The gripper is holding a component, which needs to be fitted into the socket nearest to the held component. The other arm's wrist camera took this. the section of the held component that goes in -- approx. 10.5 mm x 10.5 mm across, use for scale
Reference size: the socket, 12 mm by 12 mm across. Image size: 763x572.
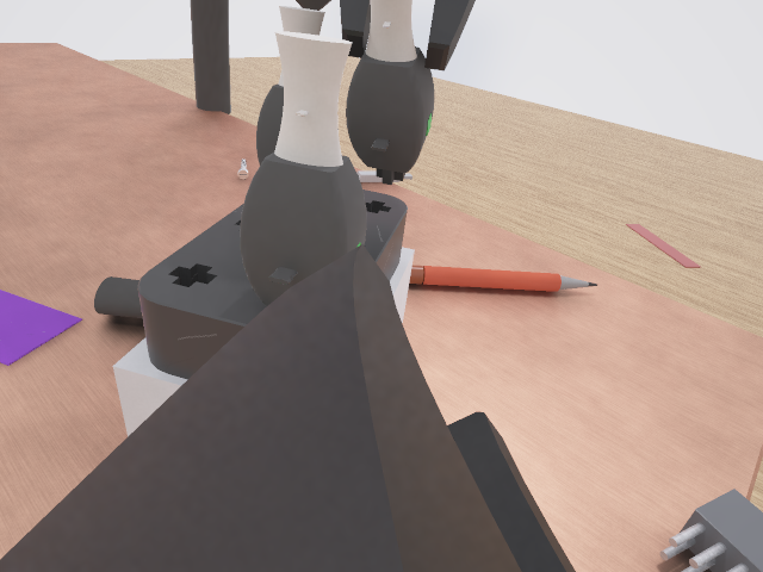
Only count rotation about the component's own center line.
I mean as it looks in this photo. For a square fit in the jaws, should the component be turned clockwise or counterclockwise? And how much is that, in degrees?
Counterclockwise, 8 deg
